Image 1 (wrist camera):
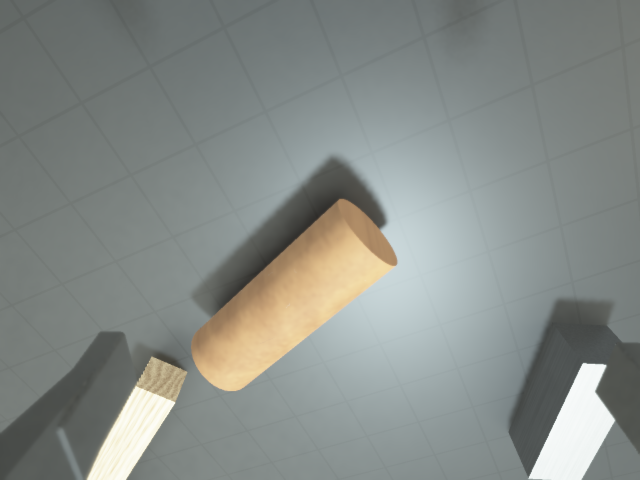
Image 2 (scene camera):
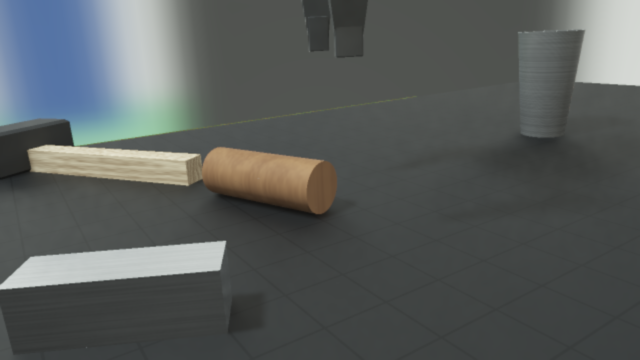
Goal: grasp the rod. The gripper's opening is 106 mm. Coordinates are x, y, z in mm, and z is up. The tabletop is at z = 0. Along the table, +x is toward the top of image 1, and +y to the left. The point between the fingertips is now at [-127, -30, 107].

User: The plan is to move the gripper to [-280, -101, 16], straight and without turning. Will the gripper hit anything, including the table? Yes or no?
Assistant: Yes
